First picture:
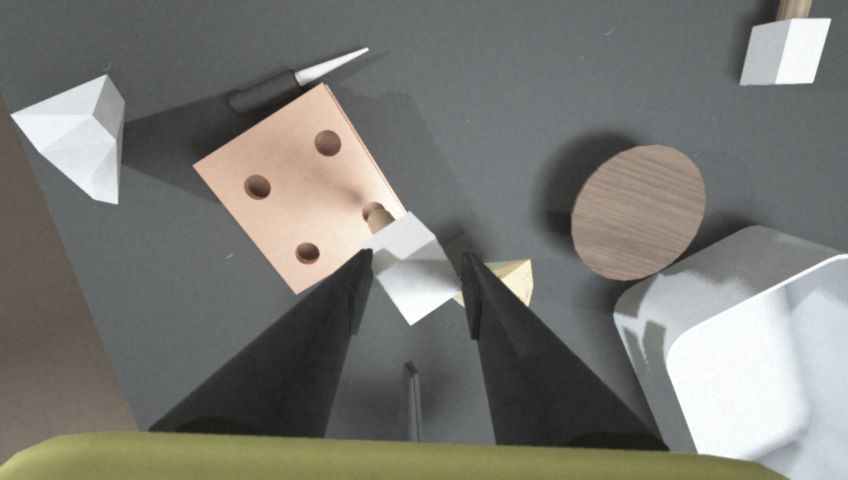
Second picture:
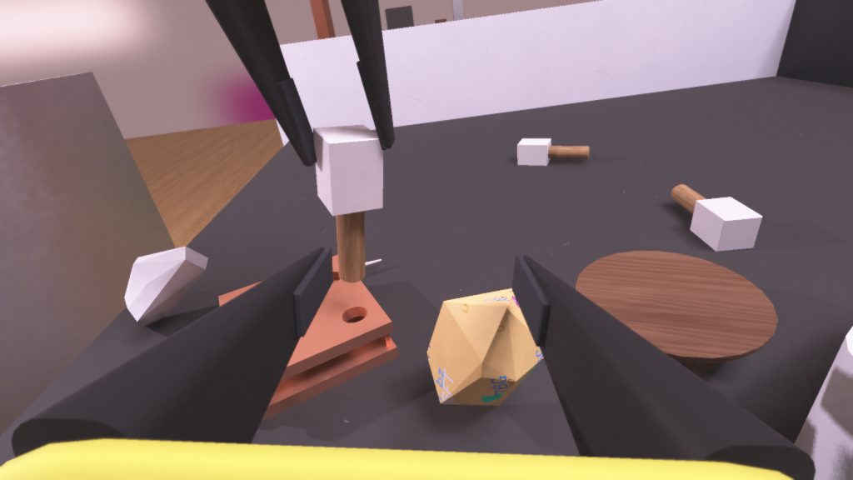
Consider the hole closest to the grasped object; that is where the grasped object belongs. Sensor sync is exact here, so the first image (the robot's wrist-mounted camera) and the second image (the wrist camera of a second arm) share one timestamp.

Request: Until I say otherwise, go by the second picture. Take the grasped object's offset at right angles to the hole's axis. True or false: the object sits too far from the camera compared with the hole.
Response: True
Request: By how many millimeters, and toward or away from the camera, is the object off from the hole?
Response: 1.1 mm away from the camera.
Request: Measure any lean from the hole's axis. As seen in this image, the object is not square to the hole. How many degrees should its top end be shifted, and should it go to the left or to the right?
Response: 10 degrees, to the left
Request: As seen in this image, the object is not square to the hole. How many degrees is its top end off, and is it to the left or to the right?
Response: 10 degrees, to the right
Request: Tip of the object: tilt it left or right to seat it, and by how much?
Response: Right by 10°
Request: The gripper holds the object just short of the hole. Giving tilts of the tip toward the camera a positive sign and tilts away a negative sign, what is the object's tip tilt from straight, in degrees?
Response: -4°
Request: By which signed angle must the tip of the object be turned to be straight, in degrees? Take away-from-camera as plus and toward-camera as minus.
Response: -4°
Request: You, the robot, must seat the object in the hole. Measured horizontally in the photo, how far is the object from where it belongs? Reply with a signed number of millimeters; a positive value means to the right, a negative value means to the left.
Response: +4.0 mm
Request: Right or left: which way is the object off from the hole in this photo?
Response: It's off to the right.
